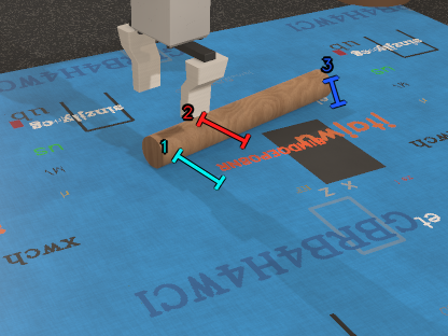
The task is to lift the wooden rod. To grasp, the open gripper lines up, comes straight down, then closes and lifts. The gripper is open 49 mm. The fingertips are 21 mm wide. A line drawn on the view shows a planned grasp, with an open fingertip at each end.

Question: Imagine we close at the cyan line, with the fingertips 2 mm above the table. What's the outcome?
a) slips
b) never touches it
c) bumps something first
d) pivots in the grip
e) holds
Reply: c
